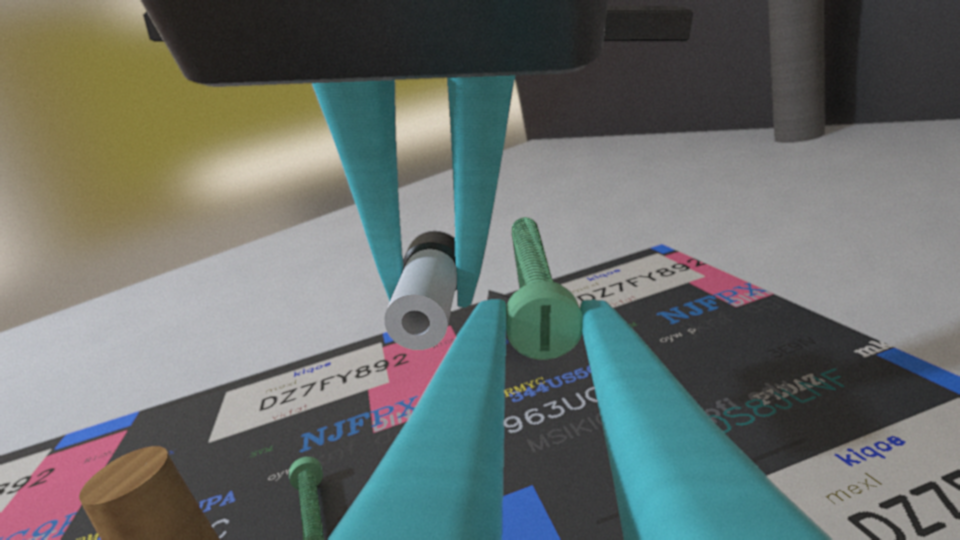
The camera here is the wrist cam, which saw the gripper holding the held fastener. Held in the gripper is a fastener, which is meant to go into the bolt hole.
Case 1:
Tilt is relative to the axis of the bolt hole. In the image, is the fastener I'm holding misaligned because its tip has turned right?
No
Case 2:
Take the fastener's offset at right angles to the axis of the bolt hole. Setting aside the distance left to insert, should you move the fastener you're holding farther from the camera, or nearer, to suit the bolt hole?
Farther
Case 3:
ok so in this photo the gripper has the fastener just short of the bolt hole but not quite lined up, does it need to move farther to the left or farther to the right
farther to the left
